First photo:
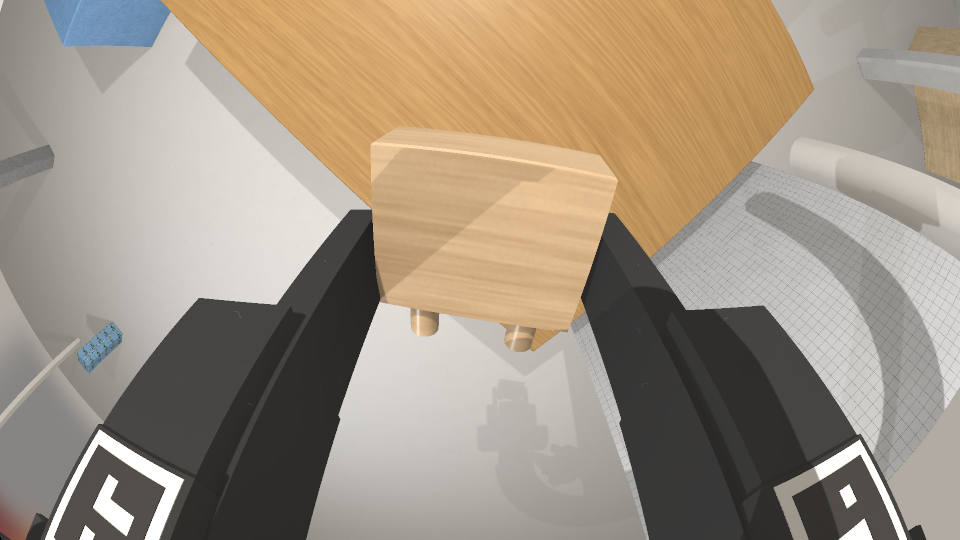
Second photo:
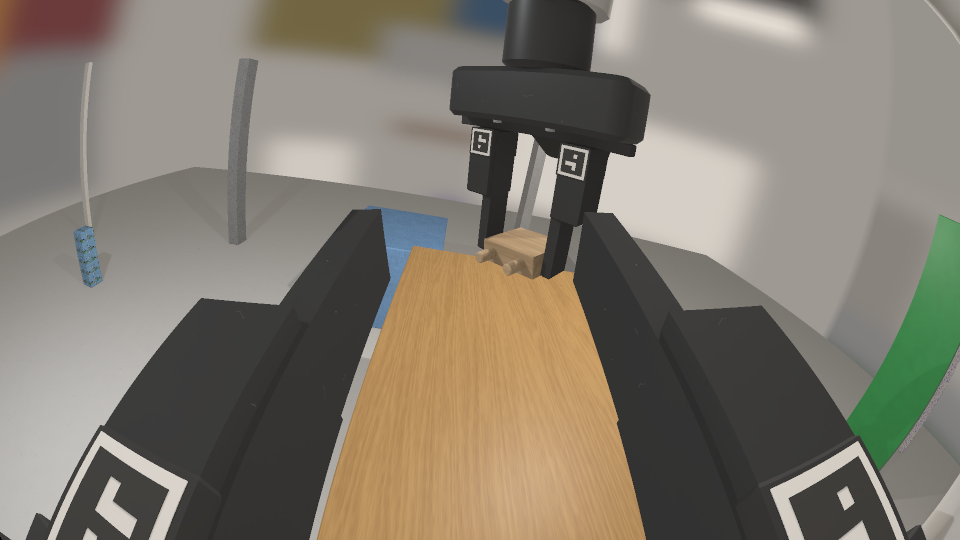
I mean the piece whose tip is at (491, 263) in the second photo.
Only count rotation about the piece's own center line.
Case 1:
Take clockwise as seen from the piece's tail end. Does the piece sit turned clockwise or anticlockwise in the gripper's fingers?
clockwise

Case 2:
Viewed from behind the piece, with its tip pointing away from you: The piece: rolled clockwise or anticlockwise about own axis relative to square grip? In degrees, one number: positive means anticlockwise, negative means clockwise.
-5.9
